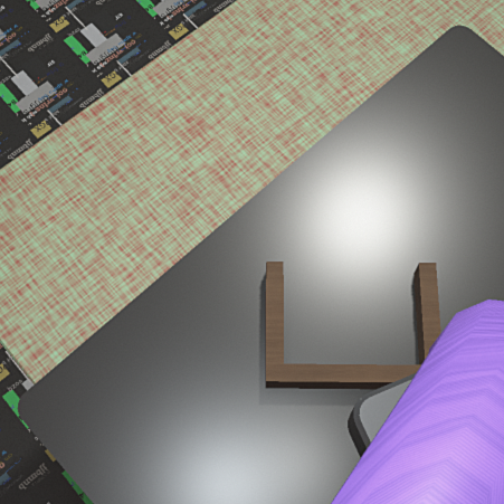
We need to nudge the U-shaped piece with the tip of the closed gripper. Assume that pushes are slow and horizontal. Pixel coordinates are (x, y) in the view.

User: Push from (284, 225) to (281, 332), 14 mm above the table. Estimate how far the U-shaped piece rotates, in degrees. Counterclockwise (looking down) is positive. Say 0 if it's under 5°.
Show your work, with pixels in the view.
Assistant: In the view, it goes mostly down.
The center of mass is at (352, 343).
The push's line passes left of the center of mass.
Pushing down, left of the center of mass, turns it counterclockwise.
Answer: 26
